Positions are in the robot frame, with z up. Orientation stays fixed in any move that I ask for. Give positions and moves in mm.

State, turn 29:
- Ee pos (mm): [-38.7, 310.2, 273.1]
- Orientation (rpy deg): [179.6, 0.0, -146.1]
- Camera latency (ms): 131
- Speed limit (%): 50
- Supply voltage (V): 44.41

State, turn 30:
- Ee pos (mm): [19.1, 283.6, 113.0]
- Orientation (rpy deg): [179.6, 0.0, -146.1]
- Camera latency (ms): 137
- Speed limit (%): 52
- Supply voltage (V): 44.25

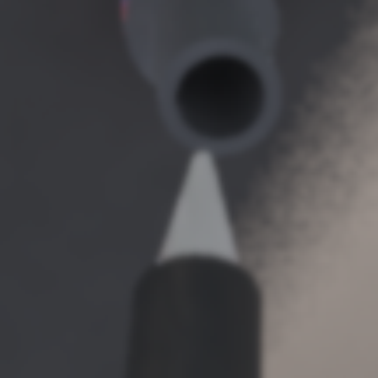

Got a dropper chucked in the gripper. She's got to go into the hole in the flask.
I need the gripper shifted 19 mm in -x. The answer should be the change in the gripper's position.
[-19.0, 0.0, 0.0]
